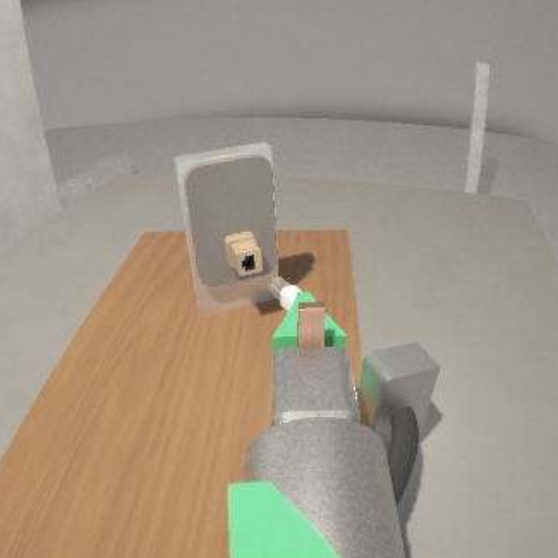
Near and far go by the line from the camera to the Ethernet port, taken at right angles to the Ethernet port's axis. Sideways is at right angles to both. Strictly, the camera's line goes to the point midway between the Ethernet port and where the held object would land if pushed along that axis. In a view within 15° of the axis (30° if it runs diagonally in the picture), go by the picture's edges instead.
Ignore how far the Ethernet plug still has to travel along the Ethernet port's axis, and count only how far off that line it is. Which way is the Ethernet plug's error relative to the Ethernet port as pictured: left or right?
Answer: Right

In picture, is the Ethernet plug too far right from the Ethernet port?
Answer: Yes

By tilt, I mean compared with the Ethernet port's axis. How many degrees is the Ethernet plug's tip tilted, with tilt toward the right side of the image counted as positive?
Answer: -10°

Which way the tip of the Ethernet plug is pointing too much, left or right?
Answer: It points too much to the left.

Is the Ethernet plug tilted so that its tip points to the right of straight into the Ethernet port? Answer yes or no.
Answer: no

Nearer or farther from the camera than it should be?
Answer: farther
